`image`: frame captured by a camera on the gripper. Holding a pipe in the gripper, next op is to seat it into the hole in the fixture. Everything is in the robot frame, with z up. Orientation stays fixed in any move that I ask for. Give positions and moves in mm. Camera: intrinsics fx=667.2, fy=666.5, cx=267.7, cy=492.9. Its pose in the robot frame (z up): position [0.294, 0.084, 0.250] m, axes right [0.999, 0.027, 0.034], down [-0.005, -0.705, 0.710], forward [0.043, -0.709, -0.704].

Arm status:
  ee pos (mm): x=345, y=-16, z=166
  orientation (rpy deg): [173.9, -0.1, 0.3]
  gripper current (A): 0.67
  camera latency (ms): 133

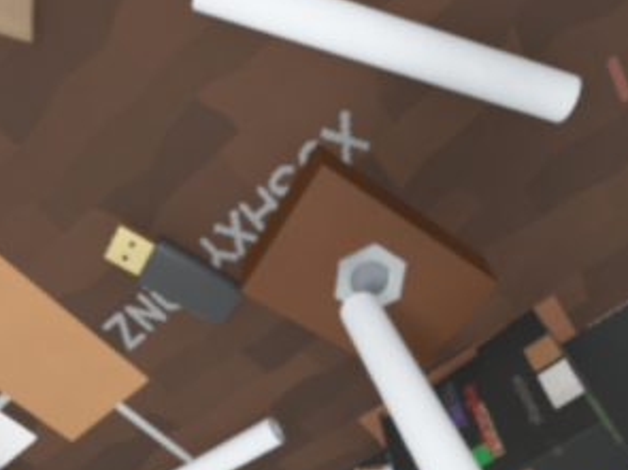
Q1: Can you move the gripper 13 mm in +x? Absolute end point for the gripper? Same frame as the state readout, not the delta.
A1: x=358, y=-16, z=166

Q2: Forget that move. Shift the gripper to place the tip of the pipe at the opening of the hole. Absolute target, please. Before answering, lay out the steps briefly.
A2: Now at x=345, y=-16, z=166
Move by x=5, y=0, z=-17
x: 345 + 5 = 350
y: -16 + 0 = -16
z: 166 - 17 = 149
Answer: x=350, y=-16, z=149

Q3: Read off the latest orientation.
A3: [173.9, -0.1, 0.3]
